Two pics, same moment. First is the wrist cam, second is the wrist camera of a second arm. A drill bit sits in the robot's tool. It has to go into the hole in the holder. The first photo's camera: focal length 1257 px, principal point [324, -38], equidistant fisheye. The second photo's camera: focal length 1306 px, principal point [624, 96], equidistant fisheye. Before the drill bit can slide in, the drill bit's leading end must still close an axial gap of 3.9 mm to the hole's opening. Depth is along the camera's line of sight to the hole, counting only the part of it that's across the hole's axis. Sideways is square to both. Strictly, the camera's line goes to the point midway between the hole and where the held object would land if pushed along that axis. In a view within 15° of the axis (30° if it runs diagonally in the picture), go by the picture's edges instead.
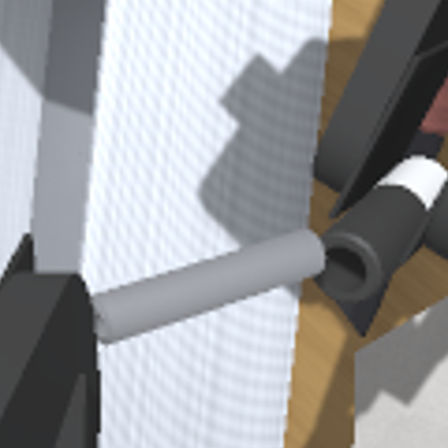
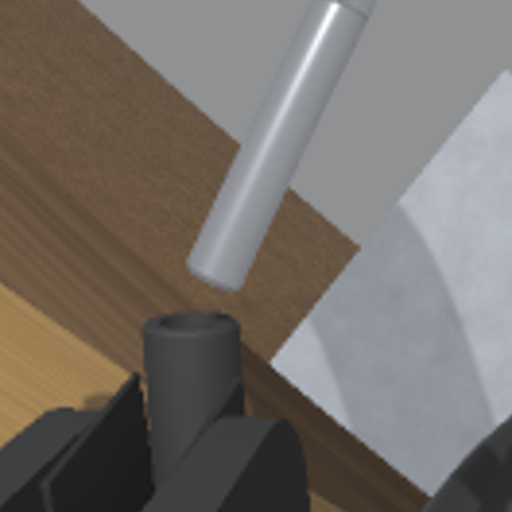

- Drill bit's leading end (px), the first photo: [313, 250]
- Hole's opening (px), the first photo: [343, 269]
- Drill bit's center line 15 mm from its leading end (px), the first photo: [186, 292]
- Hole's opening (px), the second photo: [190, 321]
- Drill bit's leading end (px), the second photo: [210, 281]
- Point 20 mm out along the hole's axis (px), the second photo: [181, 79]
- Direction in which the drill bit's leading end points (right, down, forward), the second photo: [-0.41, 0.90, -0.16]
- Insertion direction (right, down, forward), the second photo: [0.00, 1.00, 0.05]
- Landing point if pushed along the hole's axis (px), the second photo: [213, 329]
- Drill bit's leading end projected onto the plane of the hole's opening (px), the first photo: [330, 235]
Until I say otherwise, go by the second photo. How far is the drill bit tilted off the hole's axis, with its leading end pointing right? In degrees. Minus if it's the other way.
-27
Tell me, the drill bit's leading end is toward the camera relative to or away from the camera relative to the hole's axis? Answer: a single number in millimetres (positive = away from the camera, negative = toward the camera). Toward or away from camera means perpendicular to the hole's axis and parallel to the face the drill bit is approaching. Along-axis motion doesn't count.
-4
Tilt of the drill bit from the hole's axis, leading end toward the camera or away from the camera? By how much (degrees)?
Toward, 4°
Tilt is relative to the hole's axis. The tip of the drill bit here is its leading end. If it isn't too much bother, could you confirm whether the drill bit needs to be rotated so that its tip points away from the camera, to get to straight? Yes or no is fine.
Yes
